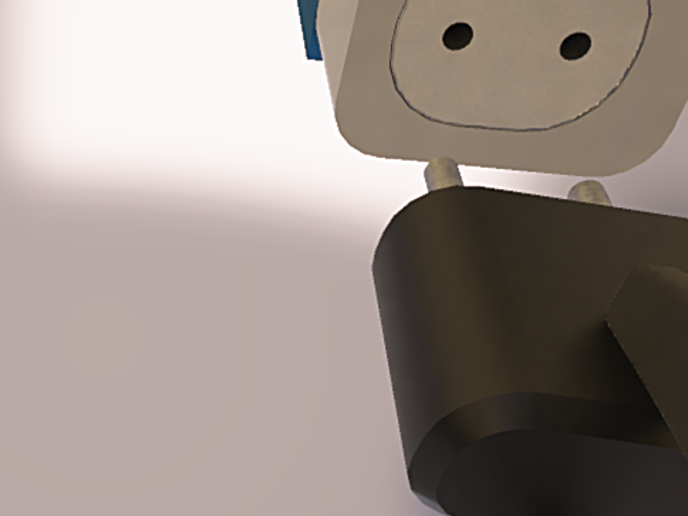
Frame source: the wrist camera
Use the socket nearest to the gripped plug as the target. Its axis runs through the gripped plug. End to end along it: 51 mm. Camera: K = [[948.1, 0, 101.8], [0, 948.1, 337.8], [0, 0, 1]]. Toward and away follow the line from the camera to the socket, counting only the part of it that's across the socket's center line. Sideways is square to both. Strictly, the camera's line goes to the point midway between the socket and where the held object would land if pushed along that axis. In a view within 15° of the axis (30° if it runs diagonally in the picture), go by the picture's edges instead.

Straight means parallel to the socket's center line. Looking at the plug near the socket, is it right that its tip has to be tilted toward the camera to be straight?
No

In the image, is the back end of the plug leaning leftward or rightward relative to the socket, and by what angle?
Leftward, 2°

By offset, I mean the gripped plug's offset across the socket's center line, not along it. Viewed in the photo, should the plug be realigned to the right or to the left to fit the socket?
Right

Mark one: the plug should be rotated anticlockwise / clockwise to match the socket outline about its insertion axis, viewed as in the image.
anticlockwise

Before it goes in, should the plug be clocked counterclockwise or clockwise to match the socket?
counterclockwise

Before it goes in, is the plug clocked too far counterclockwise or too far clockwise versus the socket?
clockwise
